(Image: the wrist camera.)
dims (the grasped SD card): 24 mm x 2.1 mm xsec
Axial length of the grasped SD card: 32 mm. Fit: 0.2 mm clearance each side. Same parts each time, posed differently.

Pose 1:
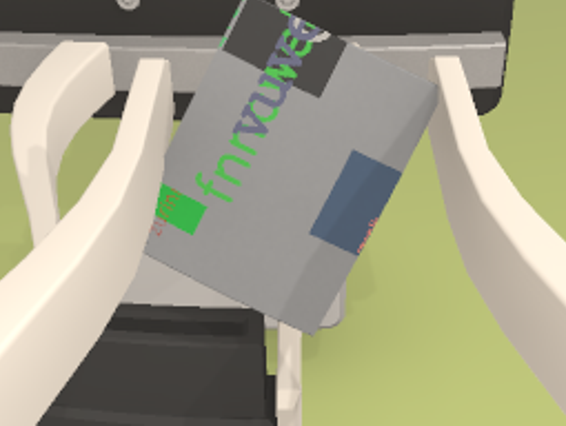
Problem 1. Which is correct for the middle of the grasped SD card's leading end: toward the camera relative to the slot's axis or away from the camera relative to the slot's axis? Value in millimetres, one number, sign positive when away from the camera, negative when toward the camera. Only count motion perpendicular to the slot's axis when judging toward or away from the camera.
-5
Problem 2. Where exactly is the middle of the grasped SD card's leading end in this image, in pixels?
[217, 288]
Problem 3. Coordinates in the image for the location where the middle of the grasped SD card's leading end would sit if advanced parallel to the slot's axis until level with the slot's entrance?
[222, 341]
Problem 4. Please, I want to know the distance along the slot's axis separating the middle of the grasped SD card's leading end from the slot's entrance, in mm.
9 mm

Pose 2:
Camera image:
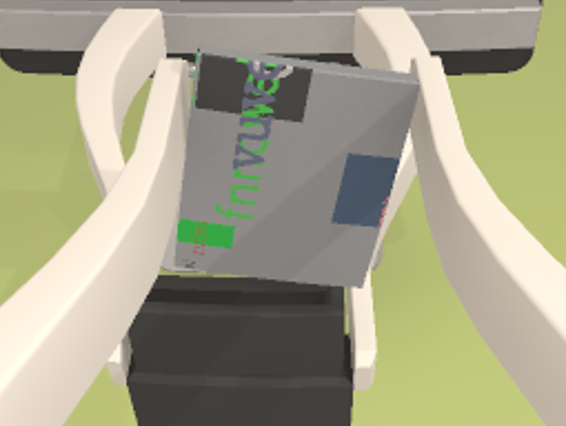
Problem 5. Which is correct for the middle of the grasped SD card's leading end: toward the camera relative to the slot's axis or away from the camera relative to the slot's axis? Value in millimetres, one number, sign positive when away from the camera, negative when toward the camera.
-3
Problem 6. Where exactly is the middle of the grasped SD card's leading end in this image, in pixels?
[268, 274]
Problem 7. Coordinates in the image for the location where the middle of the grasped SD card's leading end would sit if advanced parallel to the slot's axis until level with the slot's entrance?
[270, 306]
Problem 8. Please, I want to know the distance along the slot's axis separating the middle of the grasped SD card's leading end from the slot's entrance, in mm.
6 mm

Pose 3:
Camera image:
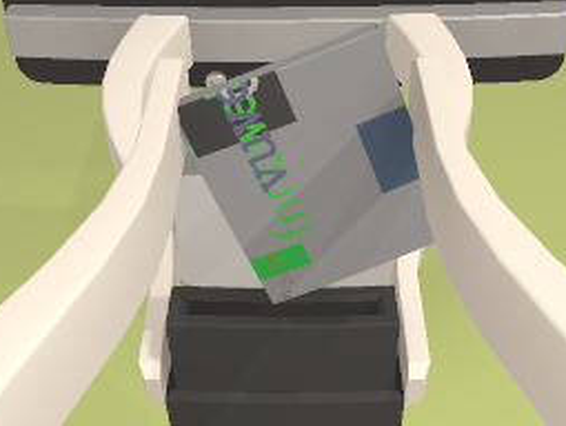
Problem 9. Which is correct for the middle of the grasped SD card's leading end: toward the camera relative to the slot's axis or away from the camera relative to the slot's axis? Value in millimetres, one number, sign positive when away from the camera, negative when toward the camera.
2
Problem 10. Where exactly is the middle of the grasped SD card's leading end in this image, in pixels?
[361, 267]
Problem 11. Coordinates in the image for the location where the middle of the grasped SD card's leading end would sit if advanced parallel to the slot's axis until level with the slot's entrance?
[360, 293]
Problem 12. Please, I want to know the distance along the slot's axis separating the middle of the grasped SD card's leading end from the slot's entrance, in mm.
5 mm

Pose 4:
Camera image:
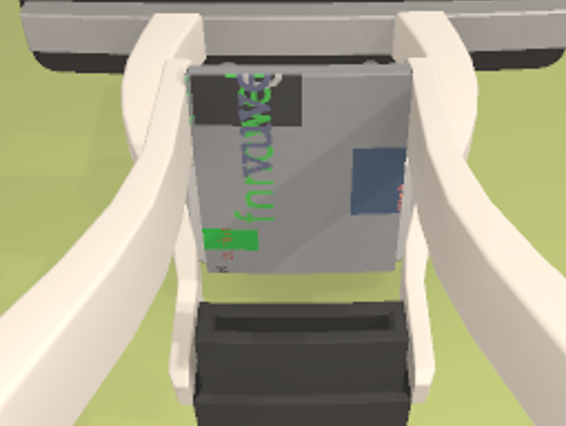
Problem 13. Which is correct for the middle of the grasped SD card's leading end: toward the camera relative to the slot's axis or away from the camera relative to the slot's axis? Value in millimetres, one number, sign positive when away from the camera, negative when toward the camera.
0
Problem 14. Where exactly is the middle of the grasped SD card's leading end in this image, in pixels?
[300, 268]
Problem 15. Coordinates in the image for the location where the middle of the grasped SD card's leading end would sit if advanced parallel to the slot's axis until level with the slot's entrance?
[301, 321]
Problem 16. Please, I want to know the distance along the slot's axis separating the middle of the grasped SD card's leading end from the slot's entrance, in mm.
12 mm
